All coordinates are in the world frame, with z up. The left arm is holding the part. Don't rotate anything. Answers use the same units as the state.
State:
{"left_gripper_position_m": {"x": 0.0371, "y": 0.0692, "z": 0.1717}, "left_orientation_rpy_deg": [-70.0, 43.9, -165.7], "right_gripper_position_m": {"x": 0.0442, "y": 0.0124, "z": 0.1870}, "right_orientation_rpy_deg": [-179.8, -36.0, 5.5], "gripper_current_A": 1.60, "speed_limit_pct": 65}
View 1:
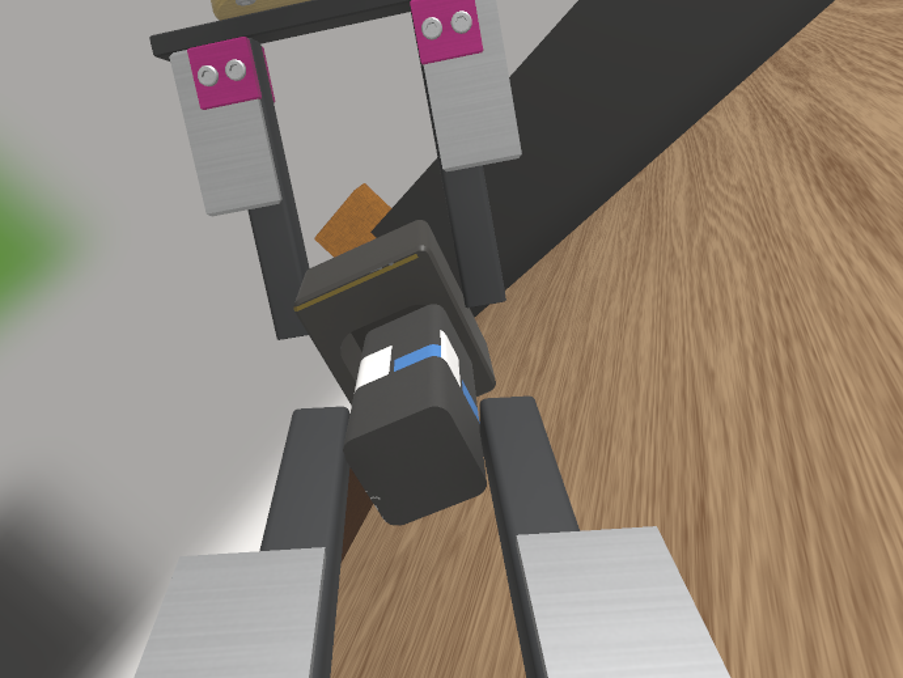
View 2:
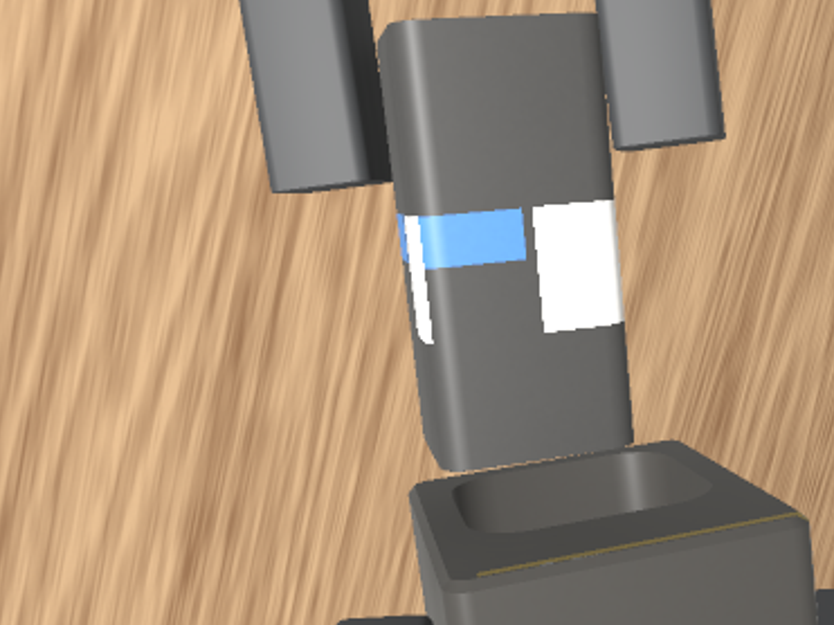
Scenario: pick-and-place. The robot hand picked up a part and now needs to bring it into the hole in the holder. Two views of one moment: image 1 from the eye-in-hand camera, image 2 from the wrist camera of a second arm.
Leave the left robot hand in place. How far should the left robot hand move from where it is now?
{"x": 0.0000, "y": 0.0000, "z": 0.0000}
